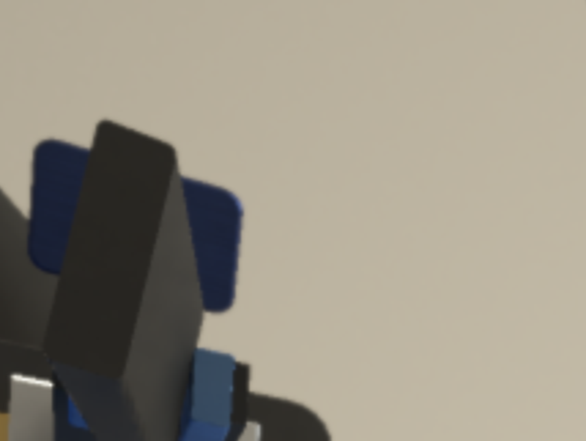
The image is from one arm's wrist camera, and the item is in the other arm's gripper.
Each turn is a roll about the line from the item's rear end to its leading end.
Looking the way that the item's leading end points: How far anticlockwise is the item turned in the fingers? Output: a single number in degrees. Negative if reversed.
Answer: 8
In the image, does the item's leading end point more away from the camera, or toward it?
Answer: Toward
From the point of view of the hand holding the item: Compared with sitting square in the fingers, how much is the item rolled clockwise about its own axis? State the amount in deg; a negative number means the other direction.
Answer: -8
